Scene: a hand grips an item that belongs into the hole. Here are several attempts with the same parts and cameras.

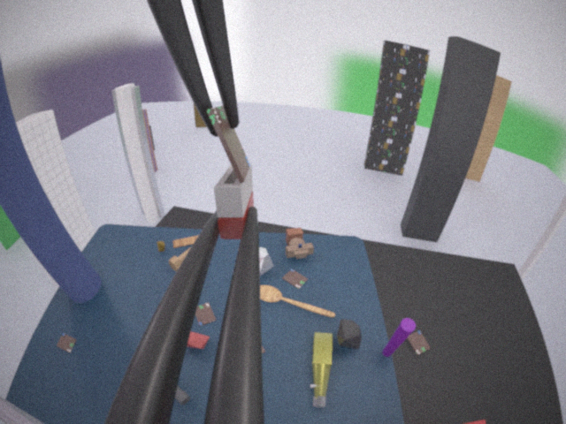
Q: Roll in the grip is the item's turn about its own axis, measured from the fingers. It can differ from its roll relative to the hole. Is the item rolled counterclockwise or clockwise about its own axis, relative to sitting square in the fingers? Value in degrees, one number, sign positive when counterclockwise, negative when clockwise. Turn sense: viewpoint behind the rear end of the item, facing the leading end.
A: -28.1
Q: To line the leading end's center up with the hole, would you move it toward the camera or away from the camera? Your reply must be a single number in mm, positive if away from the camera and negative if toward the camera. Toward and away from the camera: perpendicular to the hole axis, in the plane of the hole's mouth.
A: 4.4

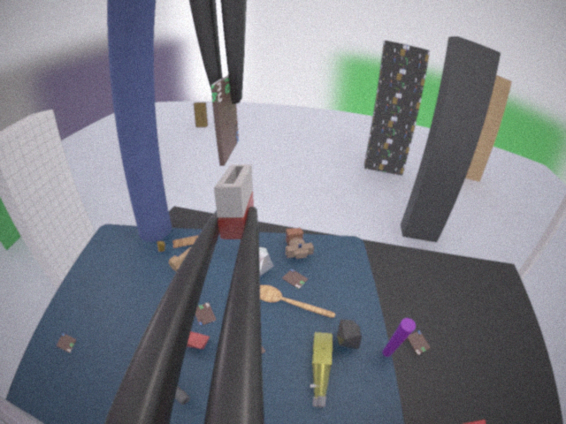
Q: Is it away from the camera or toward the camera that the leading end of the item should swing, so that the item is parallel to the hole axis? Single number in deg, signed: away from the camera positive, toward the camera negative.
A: -14.0
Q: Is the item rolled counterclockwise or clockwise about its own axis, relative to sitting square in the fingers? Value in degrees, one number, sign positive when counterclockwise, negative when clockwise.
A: -1.0
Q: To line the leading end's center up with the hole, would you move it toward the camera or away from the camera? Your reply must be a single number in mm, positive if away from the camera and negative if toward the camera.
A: 5.4

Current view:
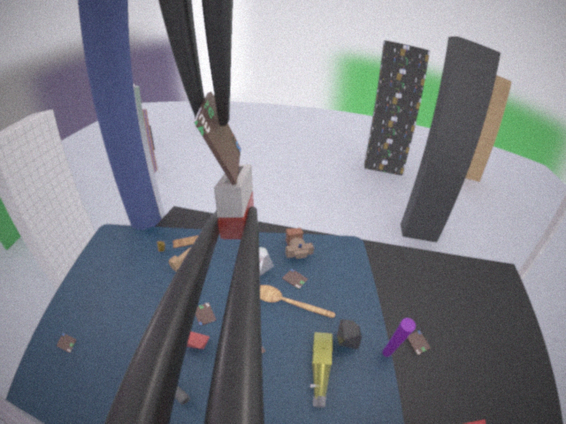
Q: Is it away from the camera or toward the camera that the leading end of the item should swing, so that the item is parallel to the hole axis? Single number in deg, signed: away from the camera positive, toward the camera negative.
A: -21.4
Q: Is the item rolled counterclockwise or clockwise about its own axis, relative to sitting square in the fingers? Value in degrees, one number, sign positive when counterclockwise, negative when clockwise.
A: 3.6
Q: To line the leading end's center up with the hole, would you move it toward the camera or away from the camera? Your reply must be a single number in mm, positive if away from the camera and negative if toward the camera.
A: 5.4

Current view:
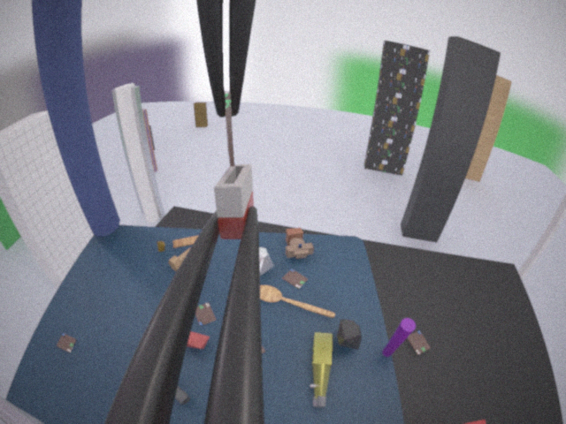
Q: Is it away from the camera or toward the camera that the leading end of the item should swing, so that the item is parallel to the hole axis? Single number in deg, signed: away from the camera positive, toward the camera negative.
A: -4.1
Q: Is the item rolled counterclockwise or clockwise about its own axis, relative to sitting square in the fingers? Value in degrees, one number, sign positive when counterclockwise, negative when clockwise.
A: 0.0
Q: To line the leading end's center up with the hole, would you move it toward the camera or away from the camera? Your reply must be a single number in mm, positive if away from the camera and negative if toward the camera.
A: -8.1

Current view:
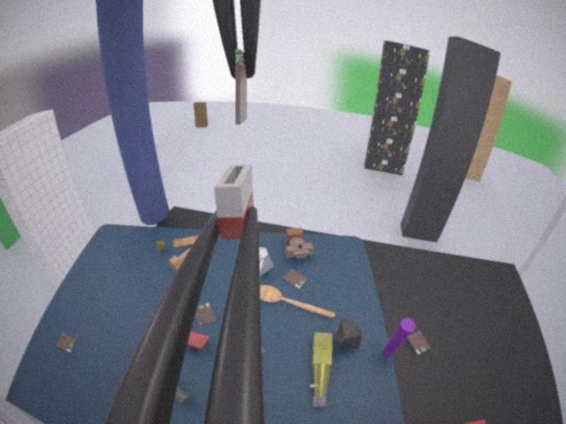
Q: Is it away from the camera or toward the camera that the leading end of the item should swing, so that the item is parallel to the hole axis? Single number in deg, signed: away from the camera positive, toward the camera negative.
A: 0.8
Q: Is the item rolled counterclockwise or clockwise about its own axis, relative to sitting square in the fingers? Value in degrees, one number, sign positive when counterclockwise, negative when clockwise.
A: 2.6
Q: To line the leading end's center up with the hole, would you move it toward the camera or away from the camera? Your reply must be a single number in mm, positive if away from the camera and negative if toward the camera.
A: -5.9

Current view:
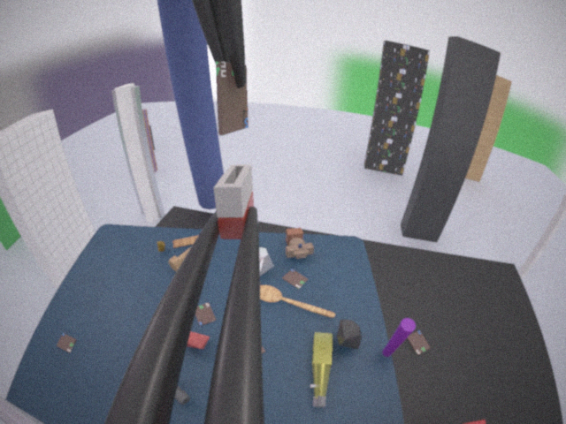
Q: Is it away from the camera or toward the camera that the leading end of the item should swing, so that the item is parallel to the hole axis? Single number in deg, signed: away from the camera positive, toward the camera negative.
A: 0.0
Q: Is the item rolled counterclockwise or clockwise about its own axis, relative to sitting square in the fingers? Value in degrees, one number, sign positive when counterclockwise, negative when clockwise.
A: 0.0
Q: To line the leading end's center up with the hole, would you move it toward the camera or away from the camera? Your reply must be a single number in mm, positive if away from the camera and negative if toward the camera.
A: -7.7

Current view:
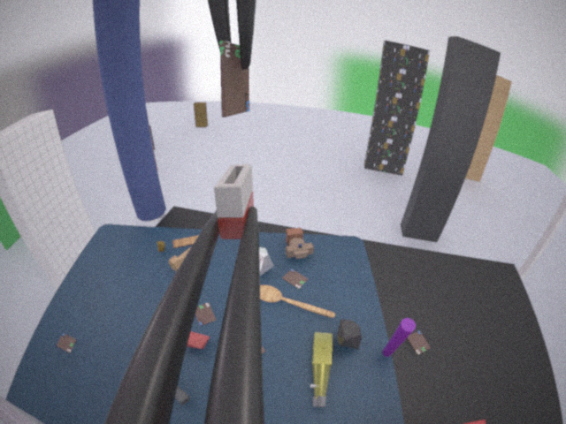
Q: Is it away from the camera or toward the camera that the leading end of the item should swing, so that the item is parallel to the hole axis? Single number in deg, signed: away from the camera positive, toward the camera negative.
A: -1.2
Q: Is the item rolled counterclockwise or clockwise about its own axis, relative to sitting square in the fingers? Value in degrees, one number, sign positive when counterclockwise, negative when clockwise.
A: -15.6
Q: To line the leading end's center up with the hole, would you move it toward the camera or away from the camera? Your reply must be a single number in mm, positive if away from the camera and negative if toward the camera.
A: -4.6

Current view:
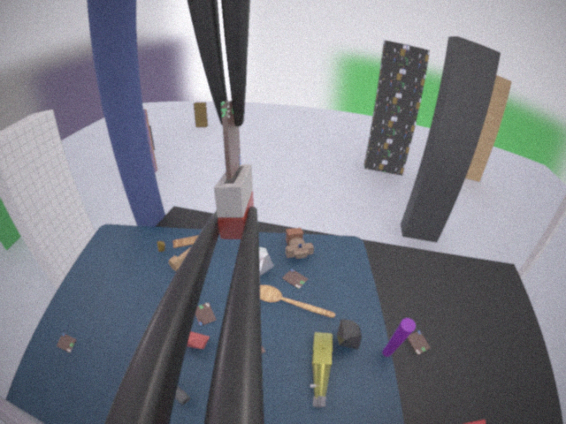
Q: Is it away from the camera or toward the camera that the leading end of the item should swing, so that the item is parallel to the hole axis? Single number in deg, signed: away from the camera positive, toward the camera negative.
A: 0.0
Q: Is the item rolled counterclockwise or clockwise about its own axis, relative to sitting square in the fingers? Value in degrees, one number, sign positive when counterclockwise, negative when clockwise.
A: 0.0
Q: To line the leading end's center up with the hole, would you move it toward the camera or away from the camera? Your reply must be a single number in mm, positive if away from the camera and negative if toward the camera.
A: 0.0
